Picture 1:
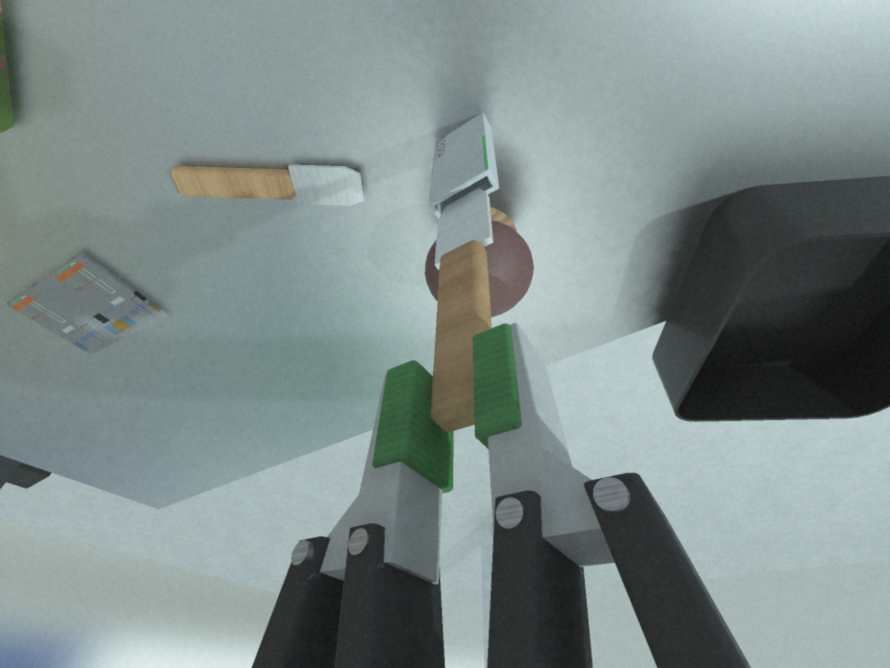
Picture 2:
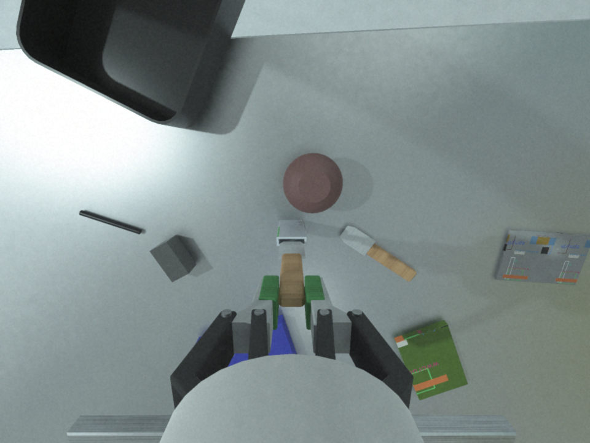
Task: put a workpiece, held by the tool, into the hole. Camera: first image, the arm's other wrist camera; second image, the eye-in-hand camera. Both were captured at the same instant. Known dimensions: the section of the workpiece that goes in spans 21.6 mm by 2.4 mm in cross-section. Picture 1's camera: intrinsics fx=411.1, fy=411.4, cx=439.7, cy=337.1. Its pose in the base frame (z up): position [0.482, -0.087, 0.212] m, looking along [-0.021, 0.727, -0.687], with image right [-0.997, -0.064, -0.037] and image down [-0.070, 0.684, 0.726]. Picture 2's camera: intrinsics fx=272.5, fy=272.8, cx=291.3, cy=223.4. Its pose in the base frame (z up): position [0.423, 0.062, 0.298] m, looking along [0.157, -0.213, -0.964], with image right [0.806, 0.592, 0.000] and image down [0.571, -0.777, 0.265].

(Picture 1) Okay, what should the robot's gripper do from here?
It's lined up and straight, so slide it straight in.

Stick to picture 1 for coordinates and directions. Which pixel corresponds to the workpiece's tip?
[462, 198]

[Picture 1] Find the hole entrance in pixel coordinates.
[462, 196]

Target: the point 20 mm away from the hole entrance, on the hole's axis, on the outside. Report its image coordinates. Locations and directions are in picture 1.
[463, 223]

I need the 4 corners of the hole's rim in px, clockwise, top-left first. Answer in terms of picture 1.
[434, 206], [486, 176], [492, 186], [441, 215]

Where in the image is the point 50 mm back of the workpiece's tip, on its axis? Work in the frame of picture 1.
[463, 276]

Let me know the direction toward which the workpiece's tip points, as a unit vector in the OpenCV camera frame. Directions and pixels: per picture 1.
[0.04, -0.73, 0.69]

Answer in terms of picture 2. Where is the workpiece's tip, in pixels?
[291, 242]

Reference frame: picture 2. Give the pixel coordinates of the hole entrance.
[291, 241]

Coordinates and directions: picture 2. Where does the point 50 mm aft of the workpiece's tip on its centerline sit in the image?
[291, 263]

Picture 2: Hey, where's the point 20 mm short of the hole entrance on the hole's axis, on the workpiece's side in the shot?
[291, 249]

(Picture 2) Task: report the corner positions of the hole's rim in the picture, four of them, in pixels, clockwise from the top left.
[278, 238], [304, 238], [304, 244], [278, 244]

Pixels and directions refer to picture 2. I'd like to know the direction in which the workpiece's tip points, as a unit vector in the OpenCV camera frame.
[0.00, -0.26, 0.96]

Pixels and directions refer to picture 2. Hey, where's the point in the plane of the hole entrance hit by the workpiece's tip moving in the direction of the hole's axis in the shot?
[291, 241]

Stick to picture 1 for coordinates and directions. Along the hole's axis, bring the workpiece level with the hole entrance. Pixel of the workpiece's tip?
[462, 196]
